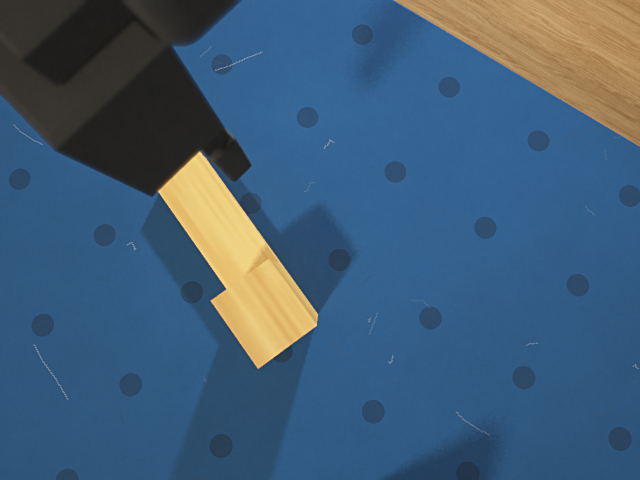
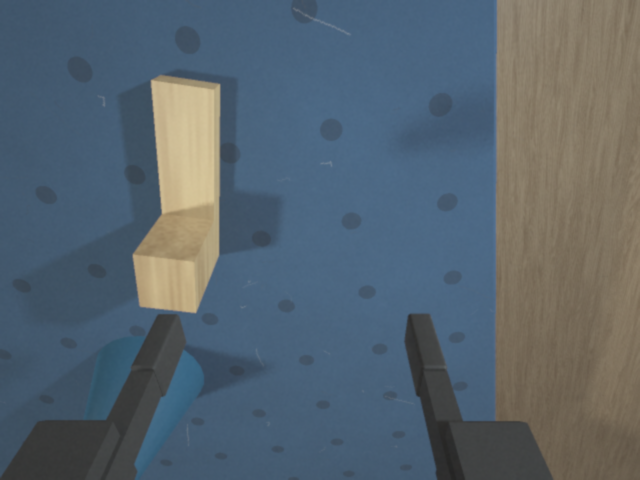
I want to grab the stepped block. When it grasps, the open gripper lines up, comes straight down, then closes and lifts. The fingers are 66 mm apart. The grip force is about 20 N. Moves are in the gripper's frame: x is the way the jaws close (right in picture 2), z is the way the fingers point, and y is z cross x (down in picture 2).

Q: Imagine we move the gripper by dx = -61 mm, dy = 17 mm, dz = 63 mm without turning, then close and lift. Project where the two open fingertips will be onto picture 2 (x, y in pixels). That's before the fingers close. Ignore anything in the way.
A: (101, 255) and (244, 255)

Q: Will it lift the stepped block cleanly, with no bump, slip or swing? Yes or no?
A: Yes

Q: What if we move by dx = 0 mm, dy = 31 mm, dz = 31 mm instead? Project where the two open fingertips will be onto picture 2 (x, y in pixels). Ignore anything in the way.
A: (221, 327) and (384, 326)

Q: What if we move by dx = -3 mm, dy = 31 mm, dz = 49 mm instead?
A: (224, 297) and (372, 297)

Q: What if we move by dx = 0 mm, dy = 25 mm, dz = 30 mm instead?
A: (219, 318) and (386, 318)

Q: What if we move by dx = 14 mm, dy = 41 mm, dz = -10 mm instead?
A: (240, 440) and (440, 440)

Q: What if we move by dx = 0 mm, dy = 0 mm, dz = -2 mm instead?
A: (181, 332) and (406, 331)

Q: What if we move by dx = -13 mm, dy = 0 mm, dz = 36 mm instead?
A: (178, 258) and (354, 257)

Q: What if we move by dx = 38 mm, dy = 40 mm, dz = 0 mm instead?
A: (314, 411) and (504, 411)

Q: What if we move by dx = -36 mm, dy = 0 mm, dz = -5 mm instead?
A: (55, 340) and (283, 339)
